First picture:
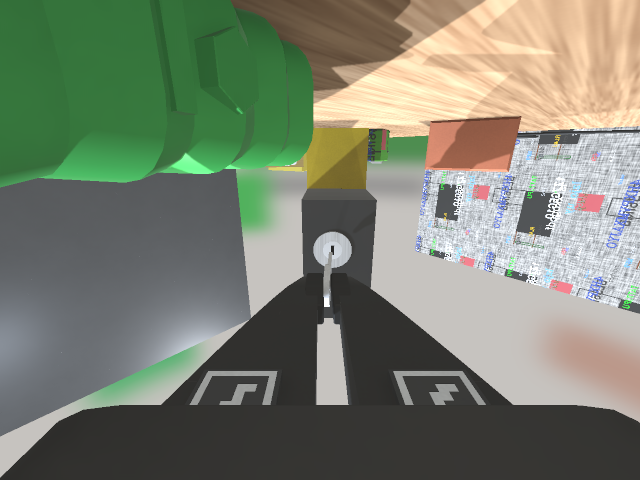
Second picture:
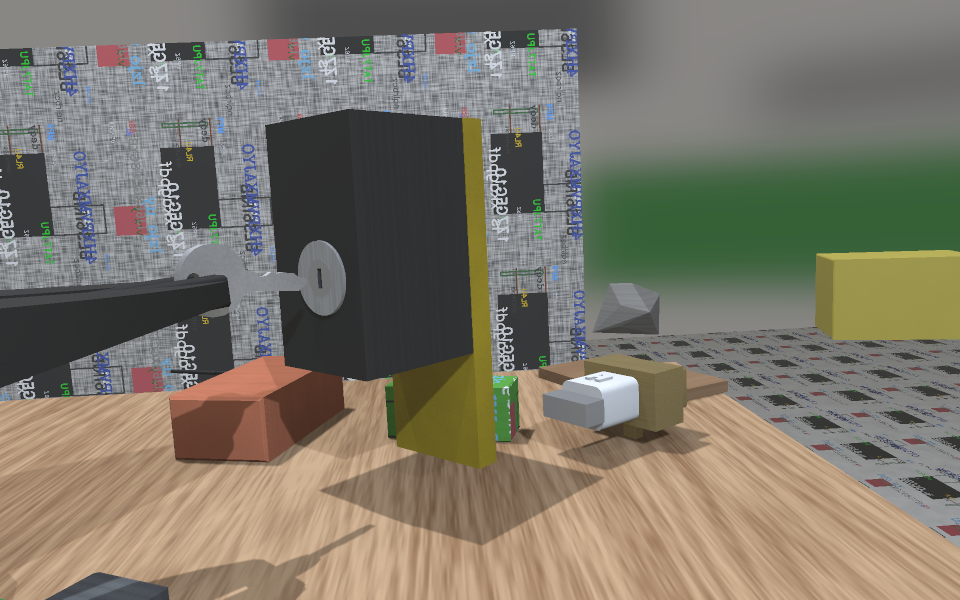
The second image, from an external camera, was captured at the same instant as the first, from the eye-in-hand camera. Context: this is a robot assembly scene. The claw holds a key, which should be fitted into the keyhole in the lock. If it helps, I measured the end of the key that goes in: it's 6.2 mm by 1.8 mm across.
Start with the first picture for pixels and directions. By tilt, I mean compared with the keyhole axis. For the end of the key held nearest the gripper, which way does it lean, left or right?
left

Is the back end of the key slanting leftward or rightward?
It slants leftward.

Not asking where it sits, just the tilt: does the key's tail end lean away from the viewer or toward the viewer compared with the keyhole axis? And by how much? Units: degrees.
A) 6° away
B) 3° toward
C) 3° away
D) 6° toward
A
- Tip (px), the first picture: [330, 254]
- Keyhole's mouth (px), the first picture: [332, 250]
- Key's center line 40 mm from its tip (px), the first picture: [326, 295]
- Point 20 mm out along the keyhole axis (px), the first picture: [333, 263]
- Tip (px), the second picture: [304, 280]
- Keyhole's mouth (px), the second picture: [319, 278]
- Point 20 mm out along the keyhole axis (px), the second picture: [264, 285]
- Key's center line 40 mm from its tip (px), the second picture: [185, 280]
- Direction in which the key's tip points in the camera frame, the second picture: [0.62, -0.02, 0.78]
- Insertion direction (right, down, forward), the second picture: [0.67, -0.13, 0.74]
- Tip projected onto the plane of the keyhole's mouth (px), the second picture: [322, 278]
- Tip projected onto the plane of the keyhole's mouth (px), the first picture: [330, 250]

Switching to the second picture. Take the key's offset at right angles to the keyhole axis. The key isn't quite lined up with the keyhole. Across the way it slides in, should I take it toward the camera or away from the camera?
away

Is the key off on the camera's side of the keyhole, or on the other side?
the camera's side
